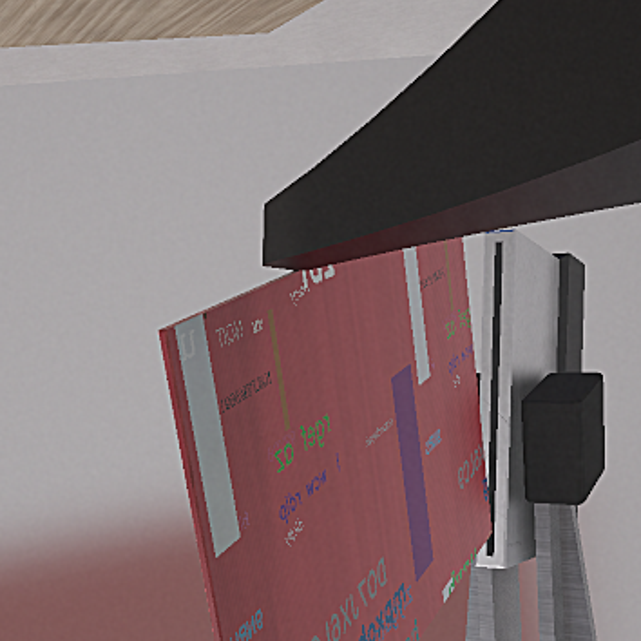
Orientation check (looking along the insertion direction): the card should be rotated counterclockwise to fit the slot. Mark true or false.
False

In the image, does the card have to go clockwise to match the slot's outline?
Yes.

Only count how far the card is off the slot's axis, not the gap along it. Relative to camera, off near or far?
Near

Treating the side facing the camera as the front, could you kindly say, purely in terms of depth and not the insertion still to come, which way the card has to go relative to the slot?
Toward the back

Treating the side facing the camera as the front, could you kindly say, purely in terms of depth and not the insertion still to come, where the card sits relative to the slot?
In front of it

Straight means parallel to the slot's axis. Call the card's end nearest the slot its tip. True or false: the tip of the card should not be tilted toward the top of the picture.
True

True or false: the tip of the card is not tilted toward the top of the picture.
False

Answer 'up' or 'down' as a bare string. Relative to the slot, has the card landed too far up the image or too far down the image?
up

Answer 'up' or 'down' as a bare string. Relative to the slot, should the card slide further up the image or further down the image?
down
